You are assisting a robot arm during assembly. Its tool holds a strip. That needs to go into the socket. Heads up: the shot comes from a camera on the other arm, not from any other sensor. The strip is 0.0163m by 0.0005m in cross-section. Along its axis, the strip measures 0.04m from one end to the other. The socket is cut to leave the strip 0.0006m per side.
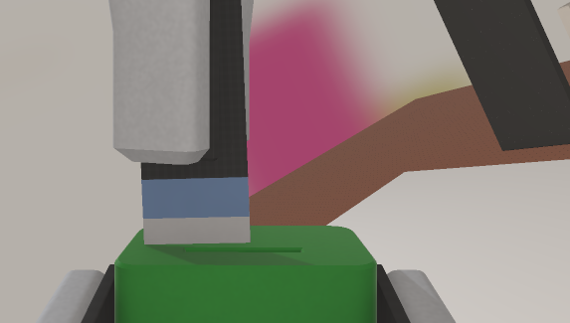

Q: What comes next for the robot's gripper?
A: Swing the strip's tail end 2° to the right, pivoting on its leading end. Roll it 3° anticlockwise, as seen from its tail end. Move the strip 6.9 mm to the right and 2.1 mm nearer to the camera. Then push it straight in.
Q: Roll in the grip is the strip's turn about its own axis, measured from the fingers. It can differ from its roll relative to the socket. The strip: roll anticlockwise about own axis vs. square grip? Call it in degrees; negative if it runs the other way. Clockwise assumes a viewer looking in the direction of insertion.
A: 19
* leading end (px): [197, 243]
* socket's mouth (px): [243, 249]
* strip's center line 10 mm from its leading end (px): [194, 178]
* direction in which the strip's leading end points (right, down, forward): [0.04, 1.00, 0.03]
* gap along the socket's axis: 0.5 mm
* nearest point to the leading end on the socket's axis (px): [243, 246]
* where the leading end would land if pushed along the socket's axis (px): [197, 246]
